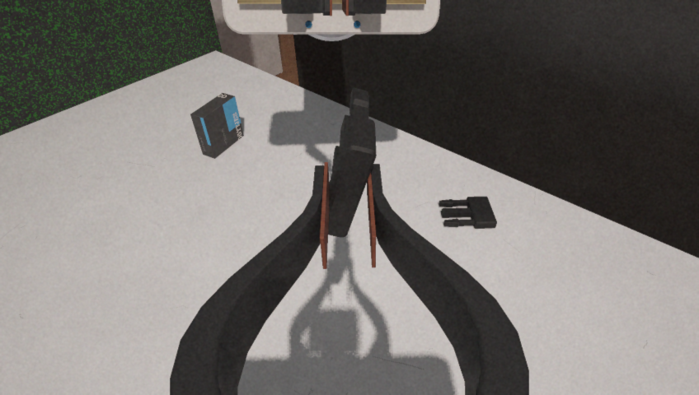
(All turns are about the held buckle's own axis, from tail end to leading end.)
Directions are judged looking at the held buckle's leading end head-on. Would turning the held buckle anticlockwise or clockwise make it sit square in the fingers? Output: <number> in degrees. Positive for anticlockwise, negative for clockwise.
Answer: -17
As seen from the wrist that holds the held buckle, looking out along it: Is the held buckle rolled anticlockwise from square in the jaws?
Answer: no
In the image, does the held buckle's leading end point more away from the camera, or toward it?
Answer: away
